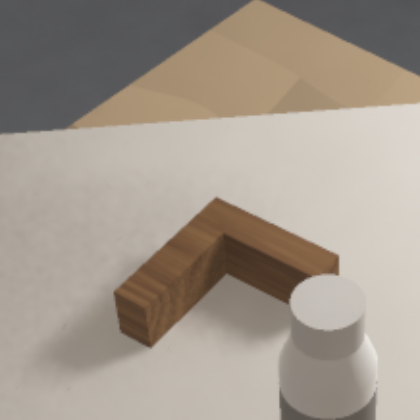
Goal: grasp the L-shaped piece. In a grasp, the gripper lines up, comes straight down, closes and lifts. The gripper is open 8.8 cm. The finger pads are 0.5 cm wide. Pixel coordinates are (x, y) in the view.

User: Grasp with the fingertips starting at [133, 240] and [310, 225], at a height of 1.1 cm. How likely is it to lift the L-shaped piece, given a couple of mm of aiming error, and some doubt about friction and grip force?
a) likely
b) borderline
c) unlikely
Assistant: c
